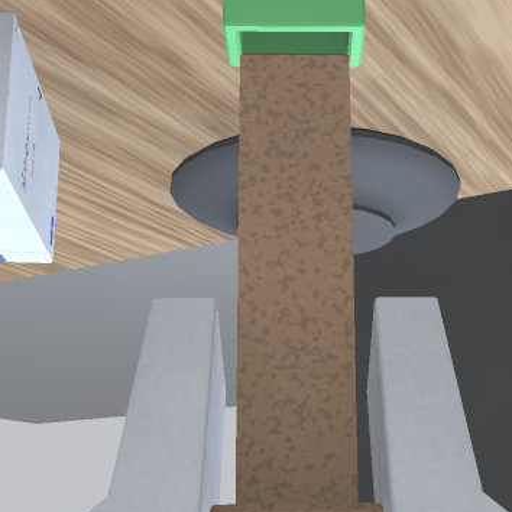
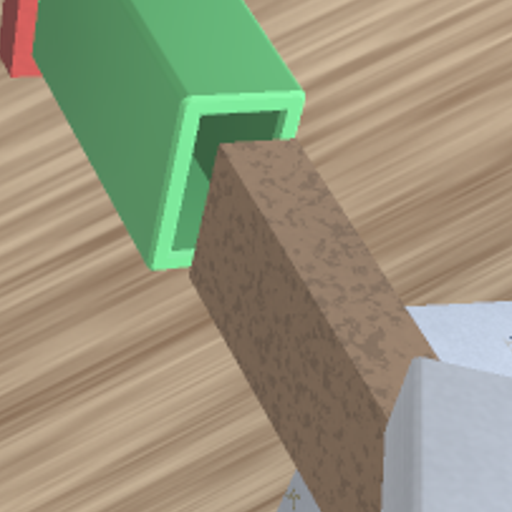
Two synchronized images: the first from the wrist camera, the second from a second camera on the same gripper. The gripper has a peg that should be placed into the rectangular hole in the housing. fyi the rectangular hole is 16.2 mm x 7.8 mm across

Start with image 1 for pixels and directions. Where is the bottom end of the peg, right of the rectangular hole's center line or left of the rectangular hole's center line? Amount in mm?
0 mm
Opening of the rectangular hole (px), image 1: [294, 47]
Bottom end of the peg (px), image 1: [294, 63]
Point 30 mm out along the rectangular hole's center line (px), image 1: [294, 237]
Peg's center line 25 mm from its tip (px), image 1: [295, 221]
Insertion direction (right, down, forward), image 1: [-0.01, -0.97, 0.23]
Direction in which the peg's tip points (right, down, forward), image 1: [-0.01, -0.97, 0.23]
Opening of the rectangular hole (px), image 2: [226, 185]
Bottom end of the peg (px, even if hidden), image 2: [238, 204]
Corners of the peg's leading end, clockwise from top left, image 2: [222, 144], [283, 140], [252, 258], [194, 265]
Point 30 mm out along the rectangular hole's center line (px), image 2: [364, 415]
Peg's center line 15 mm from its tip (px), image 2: [304, 314]
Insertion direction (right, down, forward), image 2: [-0.48, -0.74, 0.46]
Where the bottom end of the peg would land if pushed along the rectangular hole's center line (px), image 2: [226, 185]
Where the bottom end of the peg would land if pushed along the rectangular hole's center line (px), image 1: [294, 47]
